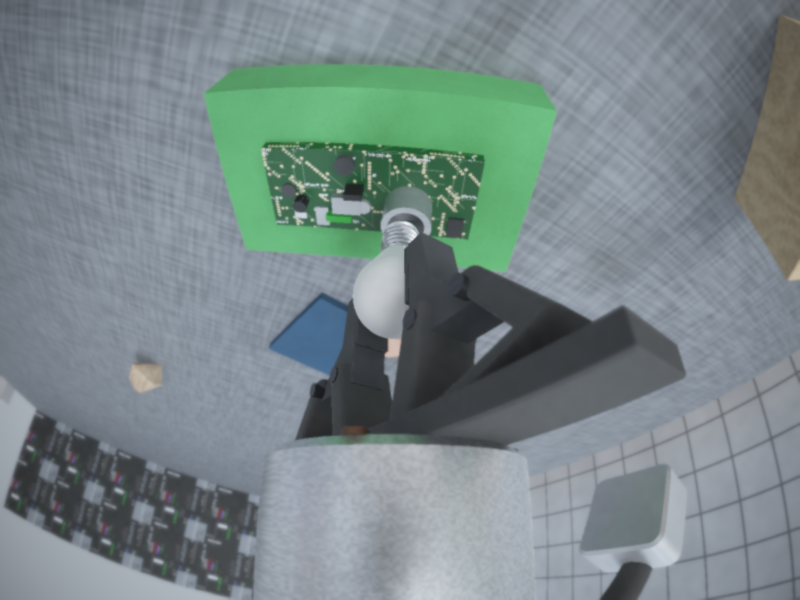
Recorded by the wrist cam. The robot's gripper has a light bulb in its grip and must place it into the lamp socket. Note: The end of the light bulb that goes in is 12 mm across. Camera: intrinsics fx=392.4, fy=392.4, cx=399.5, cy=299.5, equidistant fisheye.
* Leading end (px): x=401, y=234
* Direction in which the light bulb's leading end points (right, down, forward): [0.05, -0.77, 0.64]
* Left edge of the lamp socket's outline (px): x=387, y=225
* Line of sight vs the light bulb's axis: 41°
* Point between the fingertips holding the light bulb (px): x=395, y=277
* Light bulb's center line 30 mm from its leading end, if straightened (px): x=392, y=307
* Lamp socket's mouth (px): x=405, y=227
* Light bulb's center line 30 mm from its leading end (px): x=395, y=306
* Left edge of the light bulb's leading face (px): x=383, y=232

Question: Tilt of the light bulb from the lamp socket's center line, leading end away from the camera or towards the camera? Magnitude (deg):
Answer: Away, 1°
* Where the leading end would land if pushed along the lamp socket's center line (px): x=403, y=211
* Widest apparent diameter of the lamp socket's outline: 37 px
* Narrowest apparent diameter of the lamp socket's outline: 28 px

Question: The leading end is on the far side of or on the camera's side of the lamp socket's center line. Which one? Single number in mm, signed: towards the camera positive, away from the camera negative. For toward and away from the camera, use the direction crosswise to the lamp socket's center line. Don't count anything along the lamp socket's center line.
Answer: 7
